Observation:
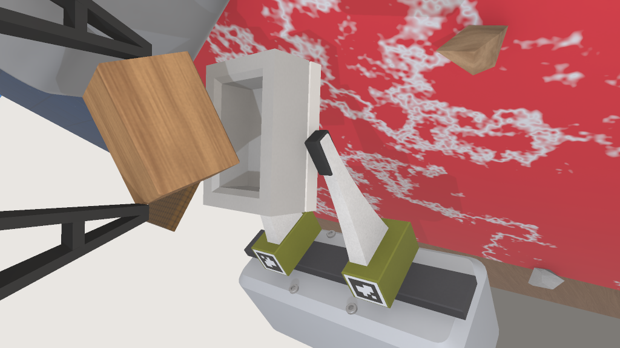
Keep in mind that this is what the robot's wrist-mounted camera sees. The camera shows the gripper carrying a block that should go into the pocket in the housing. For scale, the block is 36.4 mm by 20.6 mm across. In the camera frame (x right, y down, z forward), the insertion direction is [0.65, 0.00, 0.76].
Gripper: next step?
Tilt the block's tail end 20° toward the top of the picture, pivoting on its leading end. Turn it 17° clockwise, as seen from its tail end. Move the block 4.0 mm toward the bottom of the picture and 1.5 mm to the near side. Then slide it straight in.
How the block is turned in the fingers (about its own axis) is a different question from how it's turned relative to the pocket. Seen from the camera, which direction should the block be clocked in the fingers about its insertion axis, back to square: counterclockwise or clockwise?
clockwise
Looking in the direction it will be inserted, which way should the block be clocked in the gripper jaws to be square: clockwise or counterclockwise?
Clockwise
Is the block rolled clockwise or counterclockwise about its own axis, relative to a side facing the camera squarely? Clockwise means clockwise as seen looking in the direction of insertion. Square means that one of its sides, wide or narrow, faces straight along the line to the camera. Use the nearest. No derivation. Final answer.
counterclockwise
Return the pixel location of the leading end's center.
(201, 118)
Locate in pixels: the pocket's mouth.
(235, 134)
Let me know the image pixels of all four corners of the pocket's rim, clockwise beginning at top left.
(217, 82), (258, 74), (255, 192), (214, 187)
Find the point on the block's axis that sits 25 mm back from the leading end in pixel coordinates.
(124, 141)
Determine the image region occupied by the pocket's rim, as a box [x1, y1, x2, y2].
[214, 74, 258, 192]
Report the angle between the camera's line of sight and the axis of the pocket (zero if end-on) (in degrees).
52°
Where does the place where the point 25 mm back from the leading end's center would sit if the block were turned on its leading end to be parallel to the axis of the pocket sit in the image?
(120, 108)
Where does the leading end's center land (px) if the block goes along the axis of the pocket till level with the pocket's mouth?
(233, 122)
